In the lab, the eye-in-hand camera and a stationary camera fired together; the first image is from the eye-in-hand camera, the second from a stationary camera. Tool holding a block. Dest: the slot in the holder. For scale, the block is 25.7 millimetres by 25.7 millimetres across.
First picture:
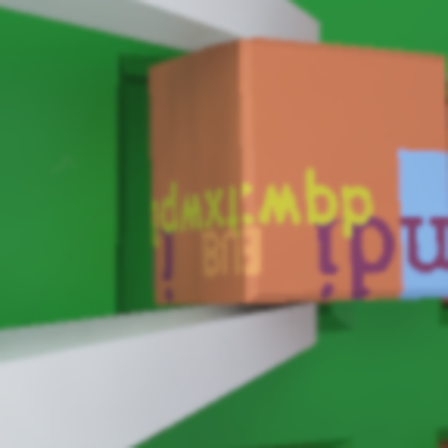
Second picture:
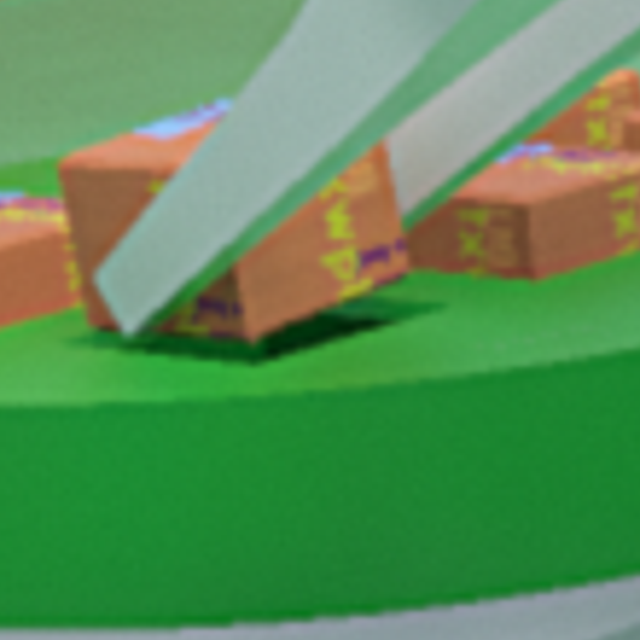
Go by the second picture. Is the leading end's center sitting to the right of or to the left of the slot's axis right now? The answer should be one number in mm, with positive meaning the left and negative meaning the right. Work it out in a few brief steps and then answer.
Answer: Leading end at (250, 305), slot at (257, 324)
Gap along the axis ≈ 2.5 mm
Pushed straight in, it lands at (252, 326)
Its miss has a component of 5.1 px to the left
Scale that way ≈ 9.0 px/mm
Offset = 5.1 / 9.0 = 0.6 mm
So: 0.6
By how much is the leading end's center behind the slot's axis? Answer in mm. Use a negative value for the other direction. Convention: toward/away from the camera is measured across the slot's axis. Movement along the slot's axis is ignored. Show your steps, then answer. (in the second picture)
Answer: The second picture: leading end at (250, 305), slot at (257, 324)
The first picture: leading end at (249, 188), slot at (242, 199)
Let g be the gap along the axis, d the offset away from the second picture's camera, and s the offset to the right in the second picture
s ≈ -0.6 mm
In the second picture it looks 2.2 mm out along the axis: 0.98 g + 0.2 d = 2.2
In the first picture it looks -1.3 mm across the axis (down is positive): 0.7 d + 0.71 s = -1.3
Solving: g = 2.5 mm, d = -1.2 mm
So: -1.2
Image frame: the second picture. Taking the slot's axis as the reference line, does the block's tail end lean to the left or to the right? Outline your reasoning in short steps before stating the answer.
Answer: Leading end at (250, 305)
10 mm back along its center line: (234, 220)
If it were straight, that would be at (241, 218)
The difference has a component of 6.7 px to the left
At about 9.05 px/mm, that's 6.7 / 9.05 = 0.7 mm
Its tail end leans asin(0.7 / 10) = 4° that way, so its leading end points to the right
So: Left
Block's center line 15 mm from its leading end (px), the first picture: (326, 176)
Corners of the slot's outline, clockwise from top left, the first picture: (134, 72), (343, 87), (340, 314), (131, 323)
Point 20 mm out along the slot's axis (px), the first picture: (340, 198)
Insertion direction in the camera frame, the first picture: [-0.51, -0.01, 0.86]
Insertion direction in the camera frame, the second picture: [0.06, 0.97, 0.22]
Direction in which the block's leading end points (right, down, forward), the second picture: [0.13, 0.96, 0.26]
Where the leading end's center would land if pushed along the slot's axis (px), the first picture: (239, 188)
